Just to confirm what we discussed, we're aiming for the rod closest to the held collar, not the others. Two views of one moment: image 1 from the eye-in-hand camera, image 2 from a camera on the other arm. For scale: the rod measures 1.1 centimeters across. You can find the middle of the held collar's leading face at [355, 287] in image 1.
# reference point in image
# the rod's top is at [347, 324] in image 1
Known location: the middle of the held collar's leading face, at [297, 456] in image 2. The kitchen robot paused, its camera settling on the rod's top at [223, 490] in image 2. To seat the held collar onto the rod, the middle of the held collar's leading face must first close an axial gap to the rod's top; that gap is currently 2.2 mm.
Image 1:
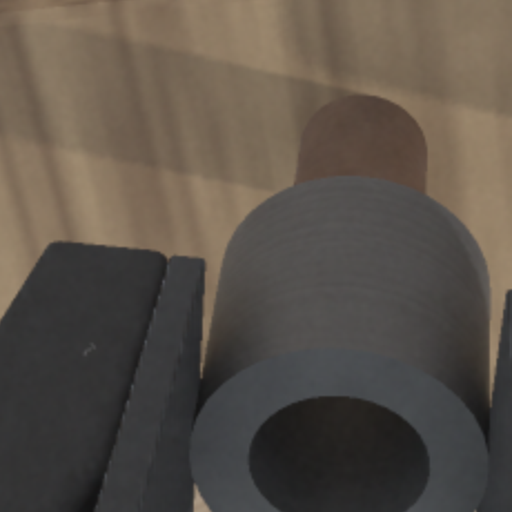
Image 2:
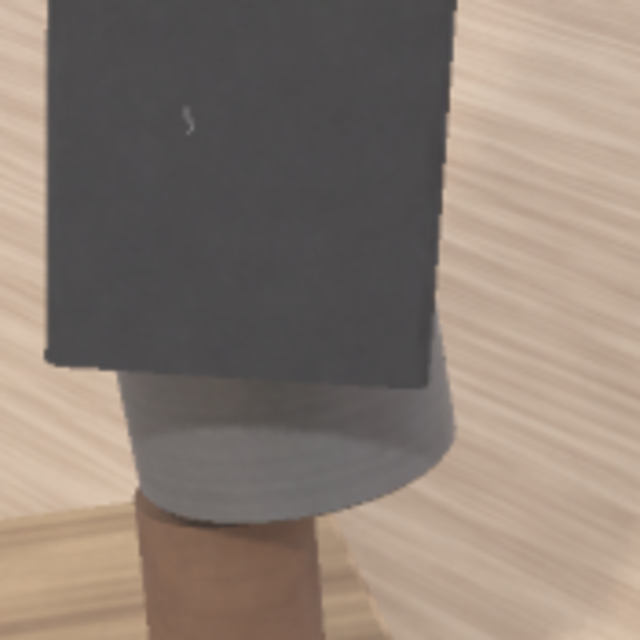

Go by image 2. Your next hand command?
Tilt the held collar's tail end 5° to the right, pivoting on its leading end. Move the held collar 4.7 mm to the left and 0.8 mm further from the camera. Then slide it straight on.

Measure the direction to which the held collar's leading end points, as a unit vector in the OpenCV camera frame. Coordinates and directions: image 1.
[0.01, -0.68, 0.73]

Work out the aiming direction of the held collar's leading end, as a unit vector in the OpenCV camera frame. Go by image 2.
[0.15, 0.89, 0.43]

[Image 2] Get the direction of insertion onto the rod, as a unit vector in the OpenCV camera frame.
[0.06, 0.90, 0.44]

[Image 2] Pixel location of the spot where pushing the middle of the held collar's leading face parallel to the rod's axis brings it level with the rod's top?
[300, 489]

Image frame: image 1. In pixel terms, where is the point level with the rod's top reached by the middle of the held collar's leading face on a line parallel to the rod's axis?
[357, 270]
